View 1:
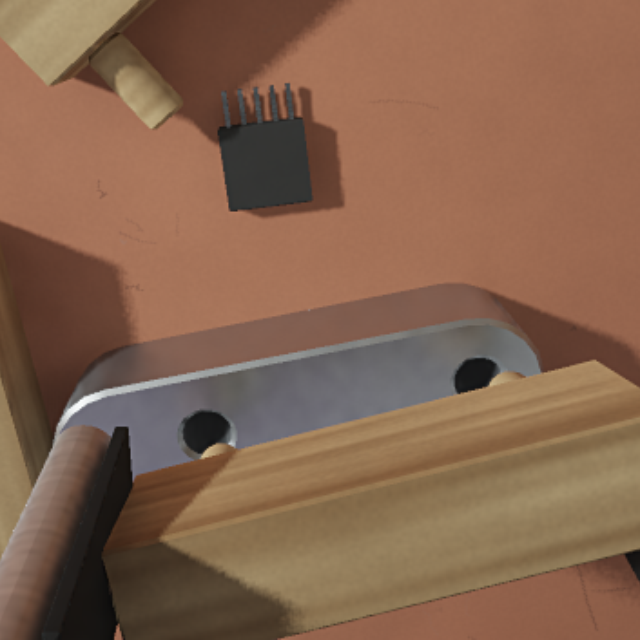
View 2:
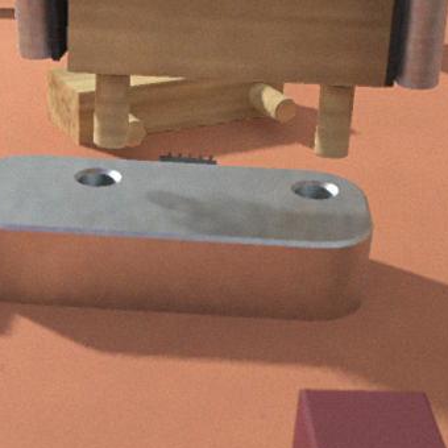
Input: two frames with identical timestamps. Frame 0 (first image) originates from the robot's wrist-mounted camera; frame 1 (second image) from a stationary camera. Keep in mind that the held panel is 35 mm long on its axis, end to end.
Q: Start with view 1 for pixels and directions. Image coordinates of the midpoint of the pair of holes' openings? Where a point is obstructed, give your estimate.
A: (343, 409)
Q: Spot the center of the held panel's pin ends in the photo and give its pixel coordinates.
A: (365, 428)
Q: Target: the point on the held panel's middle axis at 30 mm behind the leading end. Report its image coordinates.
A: (394, 523)
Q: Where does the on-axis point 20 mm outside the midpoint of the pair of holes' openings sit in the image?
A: (360, 487)
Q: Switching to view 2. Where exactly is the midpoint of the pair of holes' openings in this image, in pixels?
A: (205, 183)
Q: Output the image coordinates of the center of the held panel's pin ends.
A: (221, 151)
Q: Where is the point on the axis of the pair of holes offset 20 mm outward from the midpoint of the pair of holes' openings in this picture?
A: (212, 86)
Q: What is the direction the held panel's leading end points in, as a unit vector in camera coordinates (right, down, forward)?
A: [-0.05, 0.94, 0.34]
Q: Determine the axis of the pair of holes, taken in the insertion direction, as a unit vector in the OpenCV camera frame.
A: [-0.04, 0.85, 0.53]
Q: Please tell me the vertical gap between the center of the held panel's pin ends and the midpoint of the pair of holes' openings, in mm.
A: 7.0 mm
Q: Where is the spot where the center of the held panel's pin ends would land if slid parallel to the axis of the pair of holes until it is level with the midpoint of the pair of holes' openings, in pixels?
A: (218, 183)
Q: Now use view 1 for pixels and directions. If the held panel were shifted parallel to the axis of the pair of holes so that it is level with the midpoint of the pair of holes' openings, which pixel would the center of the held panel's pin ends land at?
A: (359, 404)
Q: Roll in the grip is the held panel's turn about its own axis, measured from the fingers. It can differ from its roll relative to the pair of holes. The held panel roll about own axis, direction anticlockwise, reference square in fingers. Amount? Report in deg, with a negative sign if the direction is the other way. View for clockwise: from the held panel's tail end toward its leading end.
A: 14
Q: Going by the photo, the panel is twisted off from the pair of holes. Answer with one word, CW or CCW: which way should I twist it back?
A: CW
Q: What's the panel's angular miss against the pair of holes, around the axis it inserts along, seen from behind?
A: 3 degrees counterclockwise
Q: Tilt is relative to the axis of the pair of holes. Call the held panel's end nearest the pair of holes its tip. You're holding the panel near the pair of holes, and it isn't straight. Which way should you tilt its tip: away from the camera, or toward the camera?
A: toward
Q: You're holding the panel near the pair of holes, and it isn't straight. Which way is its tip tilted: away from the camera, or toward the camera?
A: away
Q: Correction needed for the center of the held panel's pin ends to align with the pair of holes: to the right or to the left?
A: left
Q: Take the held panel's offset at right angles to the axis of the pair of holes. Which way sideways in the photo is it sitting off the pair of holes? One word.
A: right
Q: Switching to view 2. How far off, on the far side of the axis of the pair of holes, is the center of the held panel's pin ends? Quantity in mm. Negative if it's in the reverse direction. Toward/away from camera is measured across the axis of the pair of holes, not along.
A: 0.3
